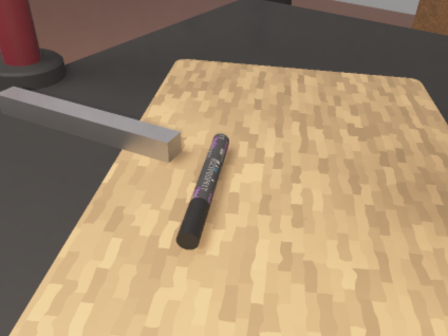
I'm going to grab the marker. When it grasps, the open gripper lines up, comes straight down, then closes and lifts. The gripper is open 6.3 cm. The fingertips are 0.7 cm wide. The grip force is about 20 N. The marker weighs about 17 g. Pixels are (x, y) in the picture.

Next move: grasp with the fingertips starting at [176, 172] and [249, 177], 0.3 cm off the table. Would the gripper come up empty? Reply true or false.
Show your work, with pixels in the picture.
Way in: clear.
The fingers overlap it by 1.3 cm from their tips.
Width at the pads: 1.6 cm
Once gripped, the pads press on it about 5° from head-on.
Weight: about 17 g
Center of mass: [206, 183], 1.9 cm horizontally from the middle of where it's gripped
The pads can hold that.
Answer: false
